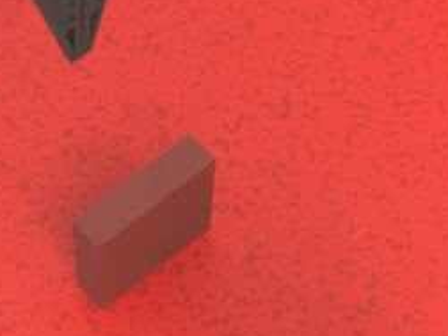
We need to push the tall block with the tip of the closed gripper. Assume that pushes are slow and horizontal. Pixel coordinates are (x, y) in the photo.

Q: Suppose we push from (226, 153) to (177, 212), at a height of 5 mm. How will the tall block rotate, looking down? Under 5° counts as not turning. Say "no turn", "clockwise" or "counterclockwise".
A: no turn

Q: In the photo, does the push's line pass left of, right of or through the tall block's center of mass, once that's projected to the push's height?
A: Through it

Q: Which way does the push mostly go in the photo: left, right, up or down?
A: down
